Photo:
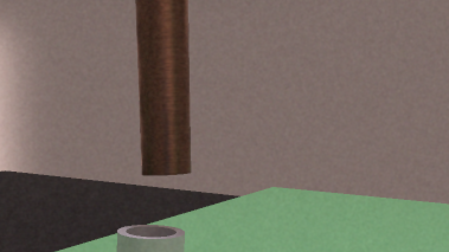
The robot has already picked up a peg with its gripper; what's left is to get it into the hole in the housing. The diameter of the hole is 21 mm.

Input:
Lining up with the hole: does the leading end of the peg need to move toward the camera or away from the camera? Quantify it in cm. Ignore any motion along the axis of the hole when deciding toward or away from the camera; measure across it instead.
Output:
Can't tell exactly from this view: probably between 0.5 cm toward and 0.5 cm away. I'd look again from closer, or from another side.

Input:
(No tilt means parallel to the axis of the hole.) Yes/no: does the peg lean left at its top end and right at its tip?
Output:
yes

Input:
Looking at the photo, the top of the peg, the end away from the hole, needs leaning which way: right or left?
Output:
right
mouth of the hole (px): (151,231)
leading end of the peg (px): (166,173)
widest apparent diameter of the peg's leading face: 50 px
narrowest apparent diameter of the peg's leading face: 3 px
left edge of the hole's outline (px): (125,230)
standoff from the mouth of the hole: 2.3 cm
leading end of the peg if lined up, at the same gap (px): (152,174)
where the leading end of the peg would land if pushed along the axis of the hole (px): (164,230)
